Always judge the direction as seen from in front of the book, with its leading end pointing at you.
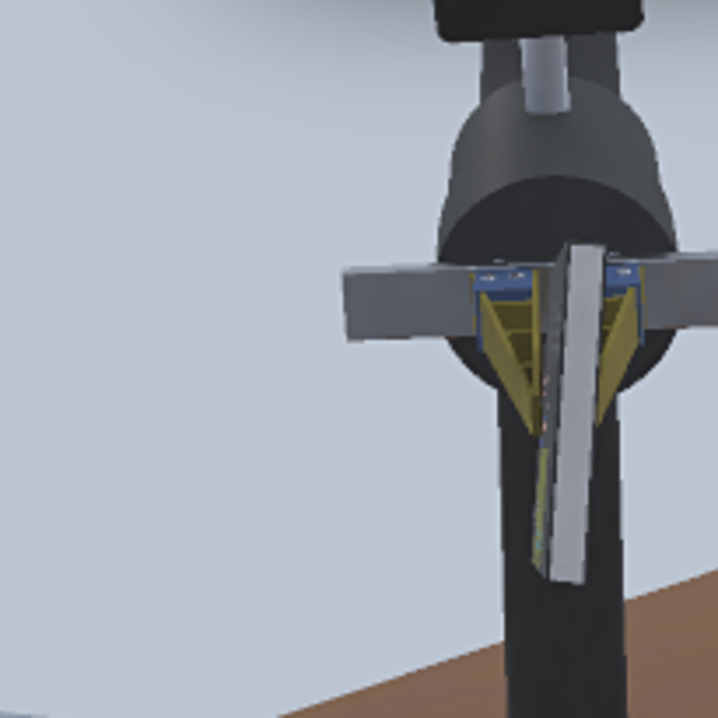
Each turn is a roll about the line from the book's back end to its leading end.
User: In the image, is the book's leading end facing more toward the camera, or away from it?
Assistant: Toward
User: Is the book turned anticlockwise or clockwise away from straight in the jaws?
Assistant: Clockwise
